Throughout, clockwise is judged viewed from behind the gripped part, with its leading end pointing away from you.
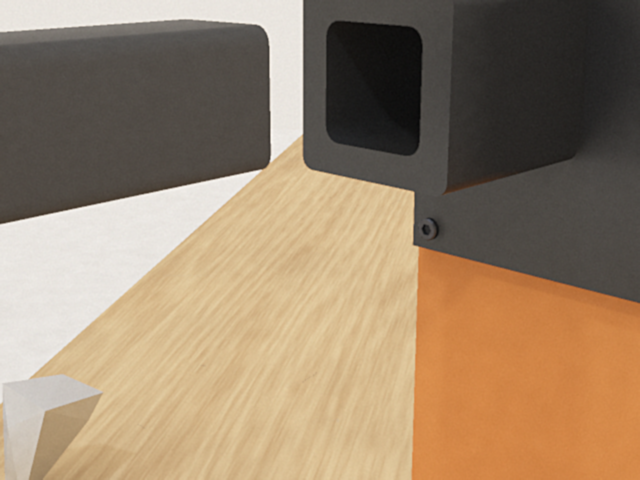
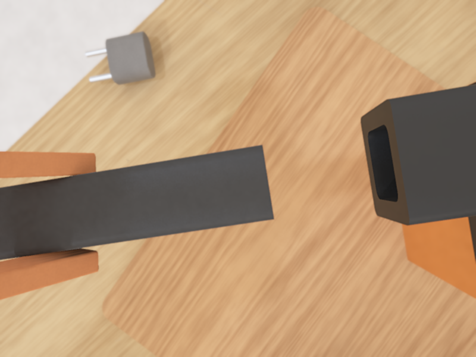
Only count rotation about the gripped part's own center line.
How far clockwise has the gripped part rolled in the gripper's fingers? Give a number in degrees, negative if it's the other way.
-3
